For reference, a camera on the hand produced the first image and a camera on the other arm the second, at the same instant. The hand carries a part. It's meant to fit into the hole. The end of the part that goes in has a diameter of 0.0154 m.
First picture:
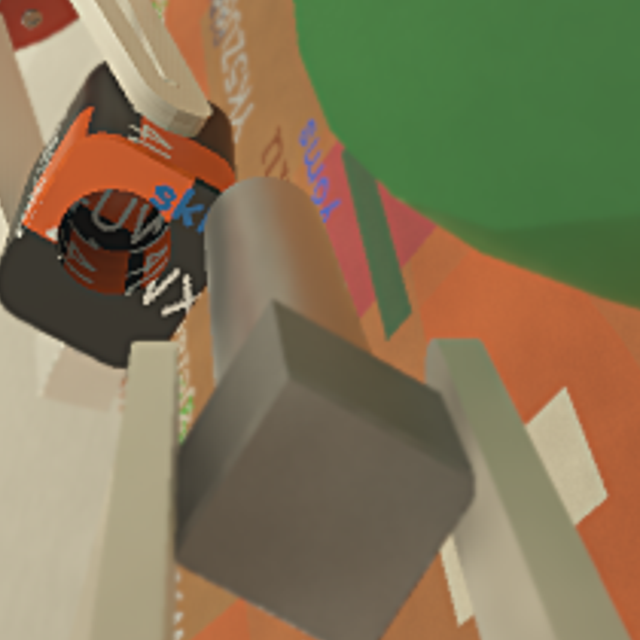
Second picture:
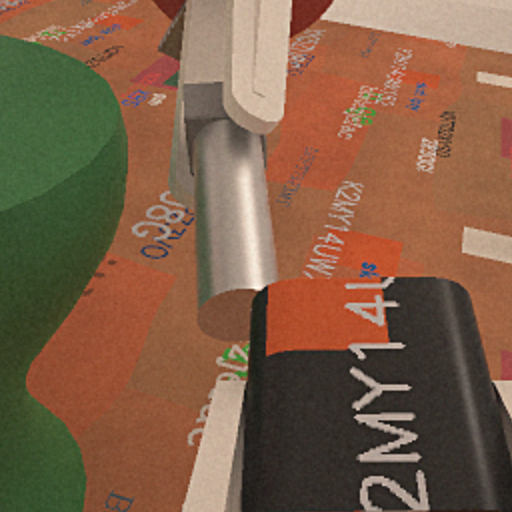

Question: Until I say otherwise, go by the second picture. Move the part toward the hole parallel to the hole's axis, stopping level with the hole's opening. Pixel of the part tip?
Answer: (236, 382)
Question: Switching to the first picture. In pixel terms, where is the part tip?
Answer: (264, 234)
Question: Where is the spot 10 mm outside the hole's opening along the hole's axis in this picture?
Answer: (107, 278)
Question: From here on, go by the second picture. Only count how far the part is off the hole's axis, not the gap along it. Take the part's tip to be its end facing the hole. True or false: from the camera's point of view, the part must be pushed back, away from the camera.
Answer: False
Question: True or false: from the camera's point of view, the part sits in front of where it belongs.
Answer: False
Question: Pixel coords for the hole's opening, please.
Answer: (346, 329)
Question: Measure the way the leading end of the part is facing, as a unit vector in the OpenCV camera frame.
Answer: [0.13, 0.64, -0.76]
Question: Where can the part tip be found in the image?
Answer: (240, 316)
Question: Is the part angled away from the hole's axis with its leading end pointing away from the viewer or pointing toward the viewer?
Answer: Away
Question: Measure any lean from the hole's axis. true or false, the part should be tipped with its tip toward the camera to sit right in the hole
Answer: true
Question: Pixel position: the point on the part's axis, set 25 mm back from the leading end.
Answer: (232, 215)
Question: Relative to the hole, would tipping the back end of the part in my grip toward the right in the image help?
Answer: Yes
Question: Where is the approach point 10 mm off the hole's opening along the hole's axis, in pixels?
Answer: (342, 279)
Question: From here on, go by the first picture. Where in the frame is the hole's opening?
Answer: (113, 242)
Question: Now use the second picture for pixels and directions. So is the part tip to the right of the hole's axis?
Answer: No
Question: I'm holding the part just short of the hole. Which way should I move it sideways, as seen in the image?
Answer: Right.
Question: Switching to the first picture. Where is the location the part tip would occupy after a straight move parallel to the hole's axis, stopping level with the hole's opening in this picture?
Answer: (258, 189)
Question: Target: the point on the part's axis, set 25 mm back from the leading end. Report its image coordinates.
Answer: (282, 319)
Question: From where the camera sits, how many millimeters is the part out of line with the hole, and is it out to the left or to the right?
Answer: 20.1 mm, to the right
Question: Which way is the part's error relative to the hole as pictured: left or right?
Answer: Right
